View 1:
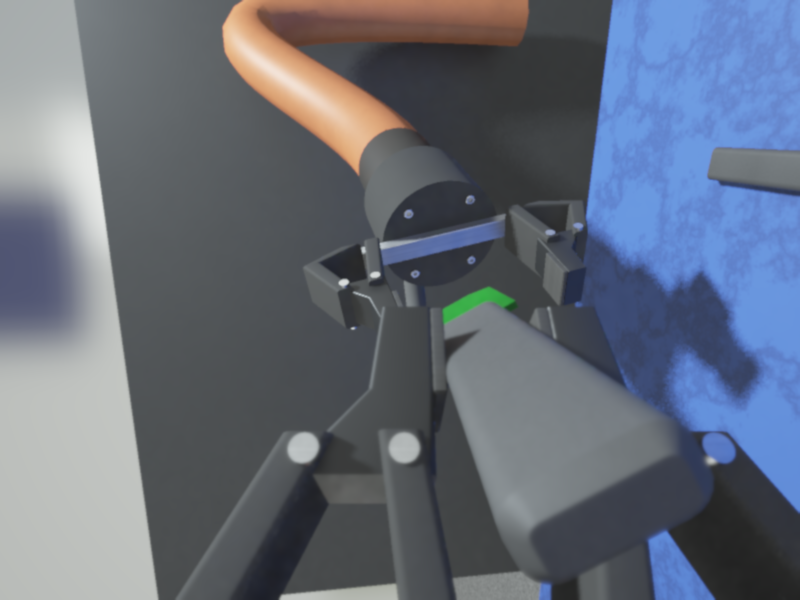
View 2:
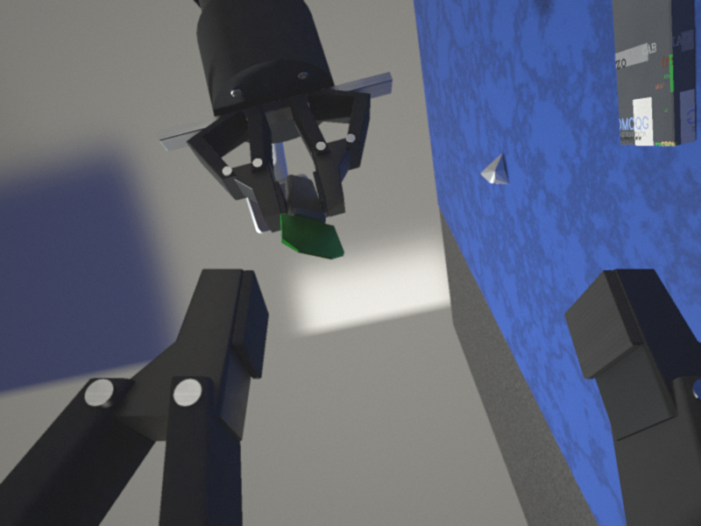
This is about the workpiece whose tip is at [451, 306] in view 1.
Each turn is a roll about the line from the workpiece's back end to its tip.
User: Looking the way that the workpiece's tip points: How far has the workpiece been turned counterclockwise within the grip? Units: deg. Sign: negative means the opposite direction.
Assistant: +30
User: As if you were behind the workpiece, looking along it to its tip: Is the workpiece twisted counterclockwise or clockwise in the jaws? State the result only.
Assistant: Counterclockwise
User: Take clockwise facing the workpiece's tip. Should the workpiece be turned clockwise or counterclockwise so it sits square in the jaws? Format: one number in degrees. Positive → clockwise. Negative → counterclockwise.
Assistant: -30
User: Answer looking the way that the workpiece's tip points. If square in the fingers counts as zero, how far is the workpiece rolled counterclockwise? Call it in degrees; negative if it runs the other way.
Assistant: +30
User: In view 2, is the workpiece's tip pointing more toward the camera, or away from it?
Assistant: Toward
